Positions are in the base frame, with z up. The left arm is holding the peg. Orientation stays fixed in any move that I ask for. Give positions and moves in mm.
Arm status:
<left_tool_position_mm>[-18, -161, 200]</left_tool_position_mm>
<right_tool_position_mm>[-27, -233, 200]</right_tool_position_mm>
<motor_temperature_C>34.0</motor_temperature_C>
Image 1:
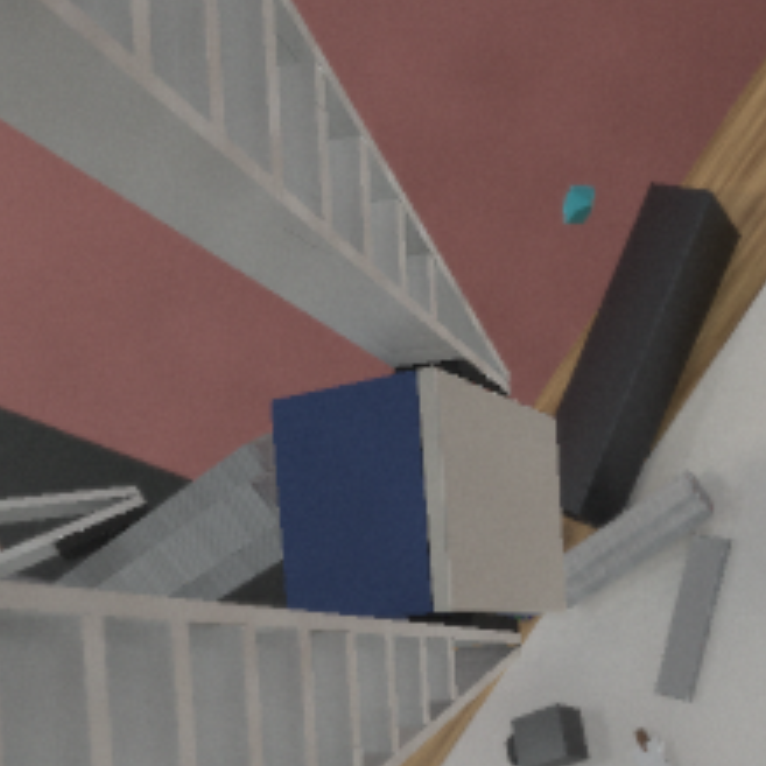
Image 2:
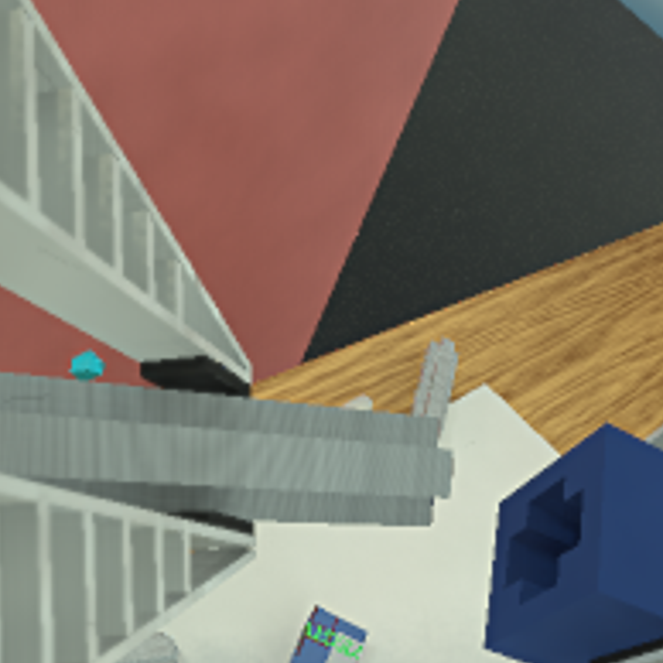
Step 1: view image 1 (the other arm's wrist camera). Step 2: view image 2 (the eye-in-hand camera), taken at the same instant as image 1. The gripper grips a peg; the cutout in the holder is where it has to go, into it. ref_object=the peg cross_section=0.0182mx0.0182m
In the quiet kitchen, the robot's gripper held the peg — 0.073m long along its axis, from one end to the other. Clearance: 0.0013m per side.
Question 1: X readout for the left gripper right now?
-18 mm
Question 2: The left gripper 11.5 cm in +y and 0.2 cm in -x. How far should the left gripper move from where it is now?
[-2, 115, 0]
